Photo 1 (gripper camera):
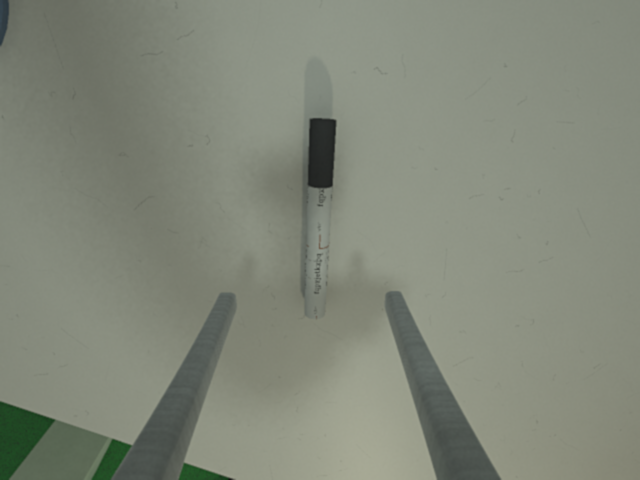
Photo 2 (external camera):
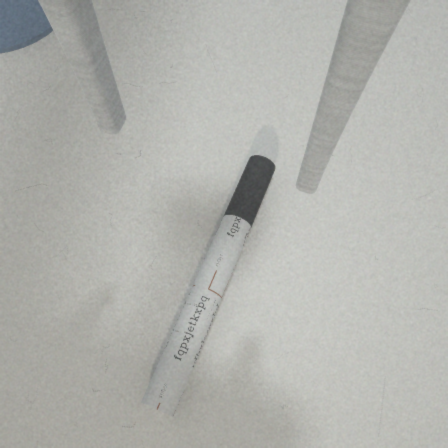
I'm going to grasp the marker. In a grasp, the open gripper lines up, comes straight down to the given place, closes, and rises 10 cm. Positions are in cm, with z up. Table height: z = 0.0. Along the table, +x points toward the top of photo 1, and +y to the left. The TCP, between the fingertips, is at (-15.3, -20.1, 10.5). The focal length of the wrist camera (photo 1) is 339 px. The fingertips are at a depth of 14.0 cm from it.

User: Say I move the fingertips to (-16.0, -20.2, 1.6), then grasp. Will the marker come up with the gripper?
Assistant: No.

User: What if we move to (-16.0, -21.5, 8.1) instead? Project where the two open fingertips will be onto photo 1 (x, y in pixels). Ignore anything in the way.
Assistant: (278, 284) and (403, 283)

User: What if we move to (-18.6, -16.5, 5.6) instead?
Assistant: (198, 300) and (303, 299)
